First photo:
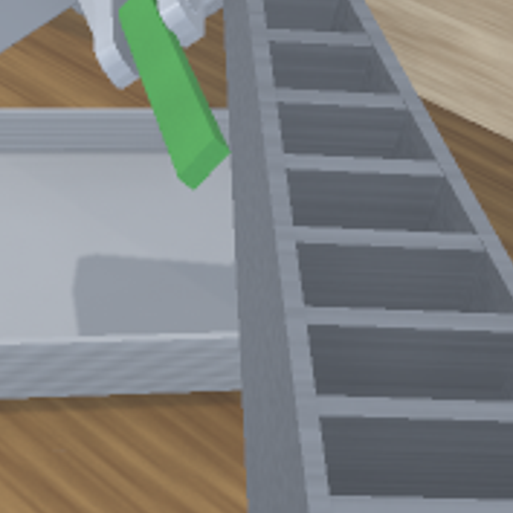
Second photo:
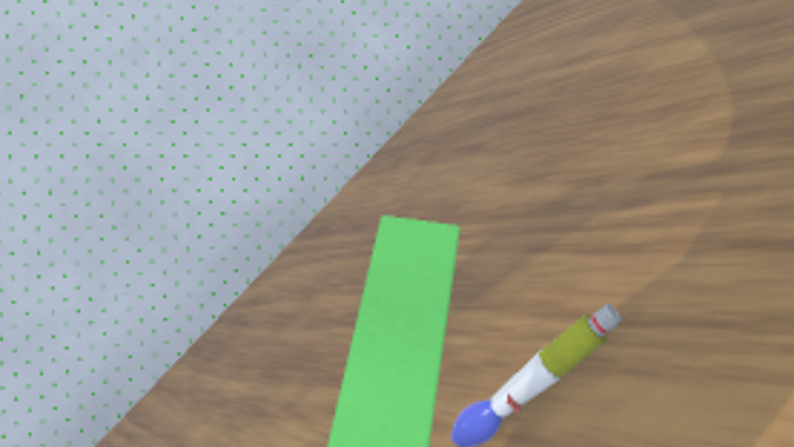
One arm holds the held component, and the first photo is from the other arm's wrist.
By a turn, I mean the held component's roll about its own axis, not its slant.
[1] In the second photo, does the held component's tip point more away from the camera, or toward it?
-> Away
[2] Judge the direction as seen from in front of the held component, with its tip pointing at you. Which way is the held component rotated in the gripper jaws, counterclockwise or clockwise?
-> Counterclockwise
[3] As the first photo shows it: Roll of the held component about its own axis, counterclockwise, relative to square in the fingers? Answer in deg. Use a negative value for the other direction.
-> +12
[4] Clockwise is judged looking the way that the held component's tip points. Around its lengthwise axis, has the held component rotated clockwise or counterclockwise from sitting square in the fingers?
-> Clockwise
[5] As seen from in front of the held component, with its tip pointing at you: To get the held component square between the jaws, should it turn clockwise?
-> Yes
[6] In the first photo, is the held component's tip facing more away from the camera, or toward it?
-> Toward
